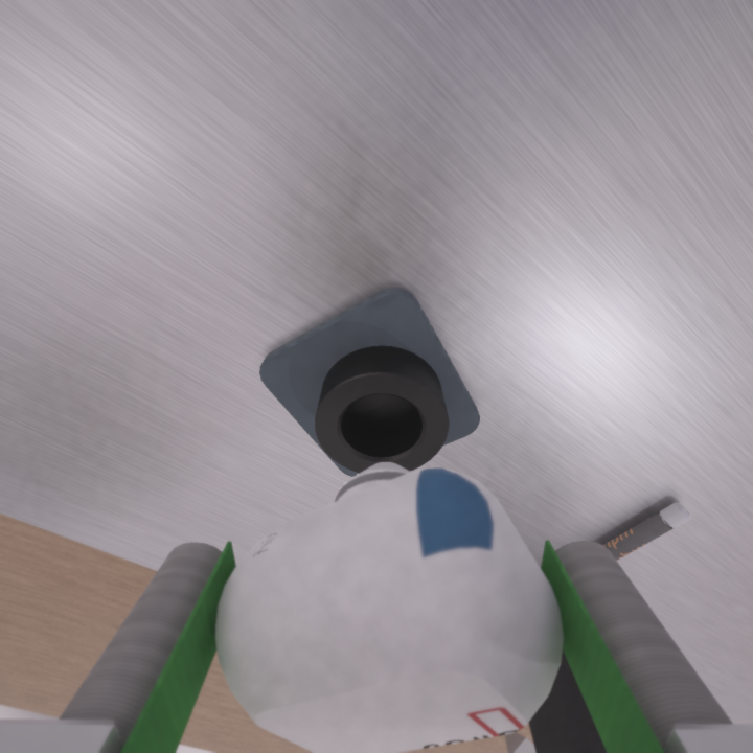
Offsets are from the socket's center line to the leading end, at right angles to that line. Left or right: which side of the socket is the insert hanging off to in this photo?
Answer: right

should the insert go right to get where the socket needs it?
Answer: no

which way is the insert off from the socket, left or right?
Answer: right

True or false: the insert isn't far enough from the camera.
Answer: True
